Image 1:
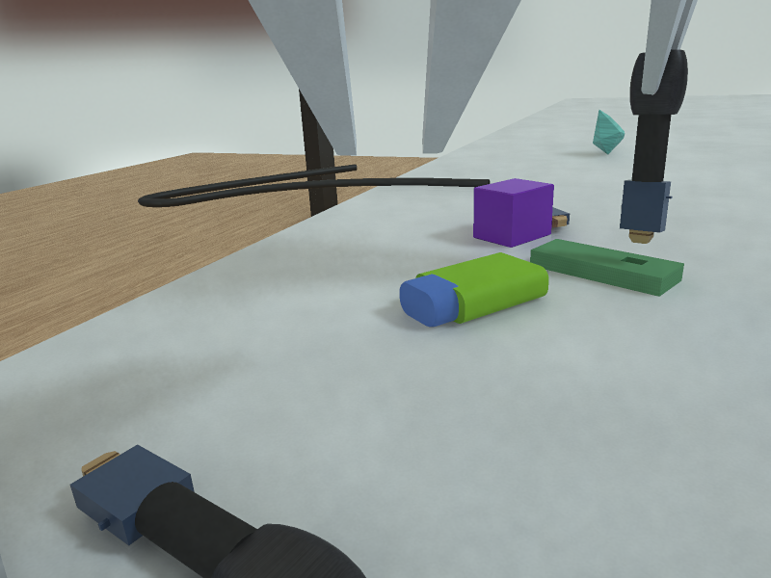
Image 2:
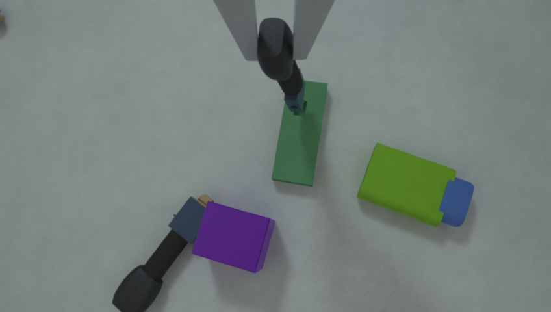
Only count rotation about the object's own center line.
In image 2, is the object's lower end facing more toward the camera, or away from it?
Away
